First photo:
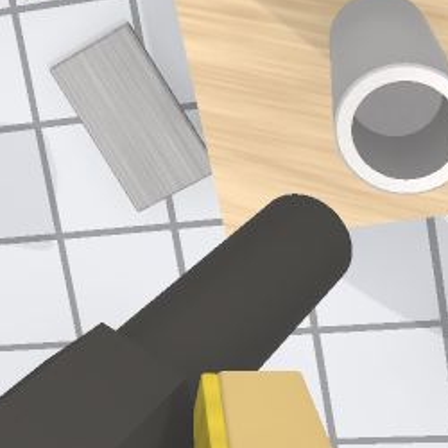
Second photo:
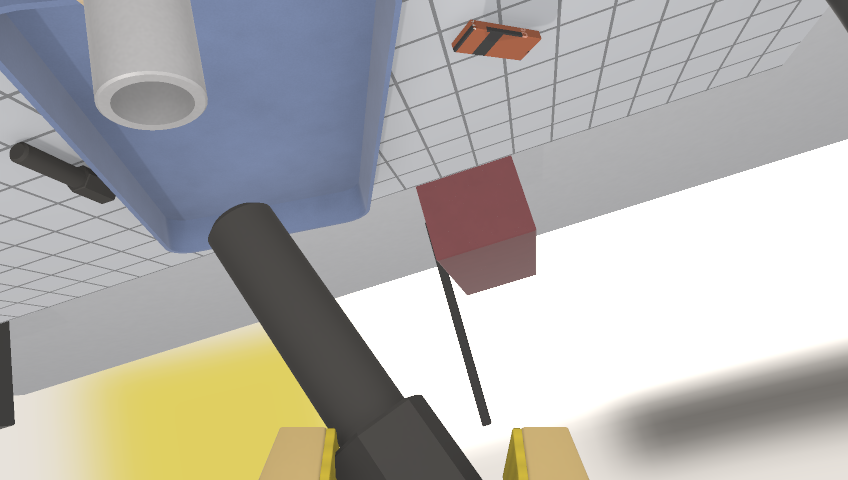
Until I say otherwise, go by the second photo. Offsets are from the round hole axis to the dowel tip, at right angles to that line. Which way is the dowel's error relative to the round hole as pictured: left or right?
Right

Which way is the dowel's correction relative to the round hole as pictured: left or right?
Left

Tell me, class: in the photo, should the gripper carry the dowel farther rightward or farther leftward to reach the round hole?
It should carry it farther leftward.

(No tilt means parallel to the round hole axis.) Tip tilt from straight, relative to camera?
10.1° away from the camera.

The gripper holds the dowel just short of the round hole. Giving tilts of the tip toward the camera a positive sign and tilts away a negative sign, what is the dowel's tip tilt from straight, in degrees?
-10.1°

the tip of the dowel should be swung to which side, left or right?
right

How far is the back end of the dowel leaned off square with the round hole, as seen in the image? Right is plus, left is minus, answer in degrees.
19.4°

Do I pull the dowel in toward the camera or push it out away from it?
Push it out away from the camera, 8 mm.

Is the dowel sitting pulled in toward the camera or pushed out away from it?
Pulled in toward the camera, 8 mm.
